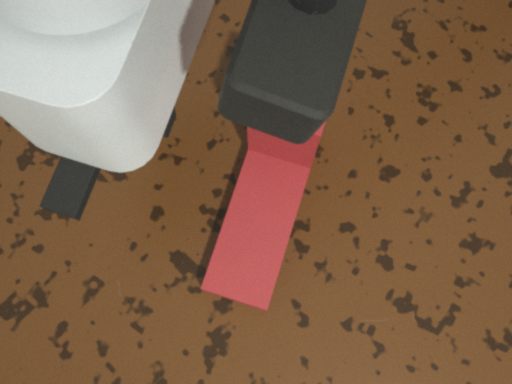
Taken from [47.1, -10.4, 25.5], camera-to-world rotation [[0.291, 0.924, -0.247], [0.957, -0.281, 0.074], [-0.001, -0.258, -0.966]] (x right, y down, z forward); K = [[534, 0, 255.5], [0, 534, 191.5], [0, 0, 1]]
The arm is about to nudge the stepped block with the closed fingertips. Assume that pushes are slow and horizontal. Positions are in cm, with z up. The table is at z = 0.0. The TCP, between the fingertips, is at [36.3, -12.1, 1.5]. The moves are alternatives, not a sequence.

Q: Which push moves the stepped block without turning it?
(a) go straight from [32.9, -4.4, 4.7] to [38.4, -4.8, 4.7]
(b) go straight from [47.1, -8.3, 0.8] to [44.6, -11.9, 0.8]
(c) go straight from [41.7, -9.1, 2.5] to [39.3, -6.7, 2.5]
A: (c)
